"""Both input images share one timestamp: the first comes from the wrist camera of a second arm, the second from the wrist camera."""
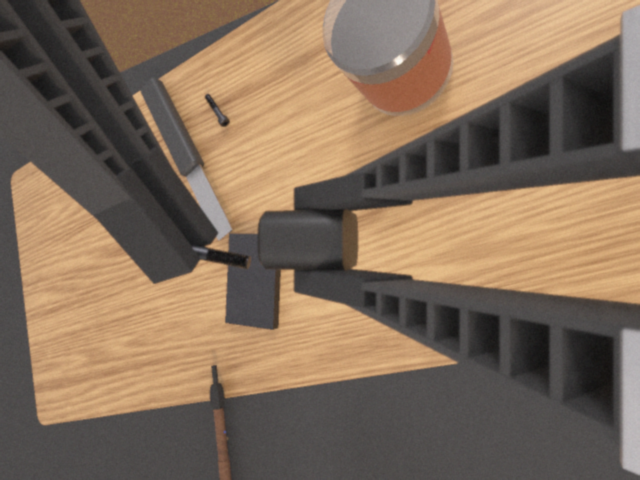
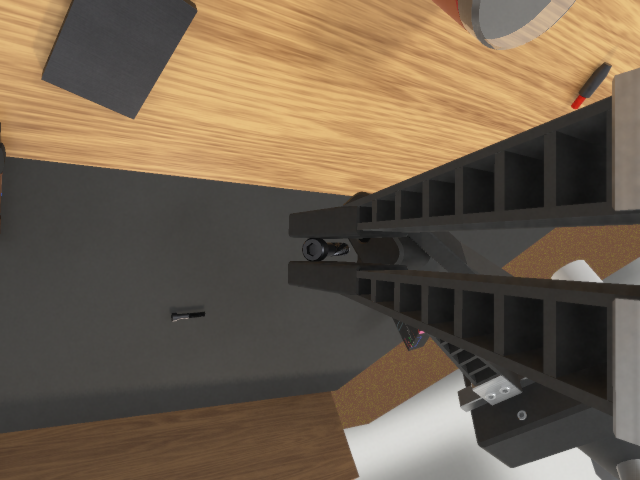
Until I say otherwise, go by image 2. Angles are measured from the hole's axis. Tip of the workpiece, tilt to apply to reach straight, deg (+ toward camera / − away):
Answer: 14.5°
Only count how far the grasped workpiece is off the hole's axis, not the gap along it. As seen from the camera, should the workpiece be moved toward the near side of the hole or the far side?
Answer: near
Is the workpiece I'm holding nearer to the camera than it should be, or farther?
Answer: It's farther than it should be.
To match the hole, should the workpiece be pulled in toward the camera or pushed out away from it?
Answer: Pulled in
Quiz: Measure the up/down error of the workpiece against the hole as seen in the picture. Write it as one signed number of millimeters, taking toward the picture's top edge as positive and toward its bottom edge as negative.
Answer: -6 mm
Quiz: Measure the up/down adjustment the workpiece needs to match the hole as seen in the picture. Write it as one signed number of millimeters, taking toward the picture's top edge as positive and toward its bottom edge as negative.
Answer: +6 mm
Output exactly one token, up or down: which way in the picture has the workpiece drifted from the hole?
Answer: down
